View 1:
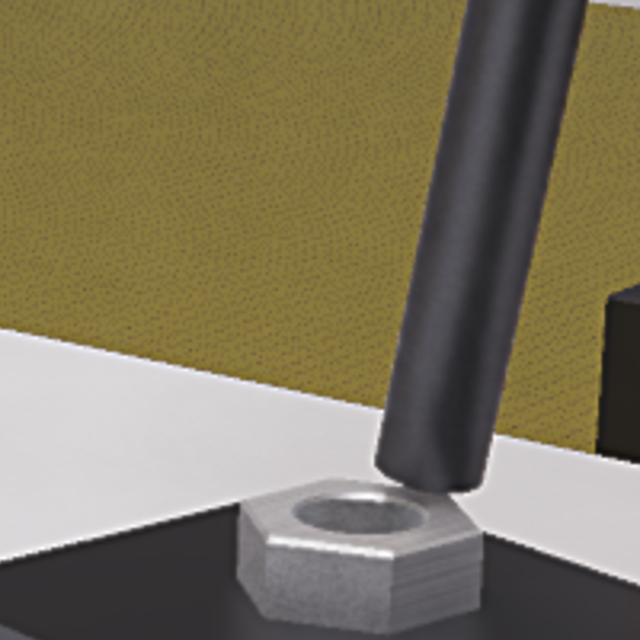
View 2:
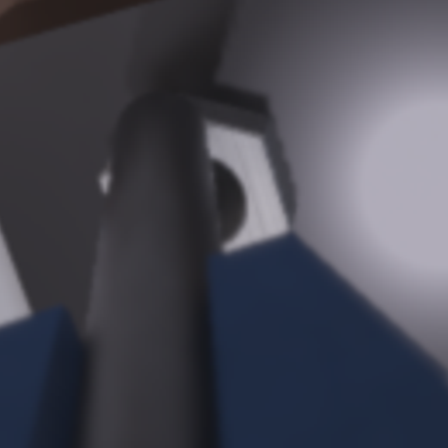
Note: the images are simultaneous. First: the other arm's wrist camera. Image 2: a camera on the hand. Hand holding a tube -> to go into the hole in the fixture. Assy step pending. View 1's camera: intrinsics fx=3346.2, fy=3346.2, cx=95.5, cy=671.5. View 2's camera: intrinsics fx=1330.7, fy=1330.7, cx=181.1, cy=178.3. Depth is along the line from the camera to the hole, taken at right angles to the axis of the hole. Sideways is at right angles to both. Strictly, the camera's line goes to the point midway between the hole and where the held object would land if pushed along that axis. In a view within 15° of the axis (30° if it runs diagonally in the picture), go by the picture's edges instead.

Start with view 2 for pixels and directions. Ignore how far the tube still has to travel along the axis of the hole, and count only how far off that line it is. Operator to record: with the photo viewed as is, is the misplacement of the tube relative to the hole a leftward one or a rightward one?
Leftward
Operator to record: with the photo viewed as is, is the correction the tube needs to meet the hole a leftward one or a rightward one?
Rightward
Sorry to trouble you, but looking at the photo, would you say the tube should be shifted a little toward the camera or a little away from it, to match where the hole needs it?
away
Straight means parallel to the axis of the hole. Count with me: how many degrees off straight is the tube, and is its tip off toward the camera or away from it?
8 degrees, away from the camera.
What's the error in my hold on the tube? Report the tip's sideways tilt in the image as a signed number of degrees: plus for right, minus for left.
-7°
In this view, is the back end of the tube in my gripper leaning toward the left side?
No
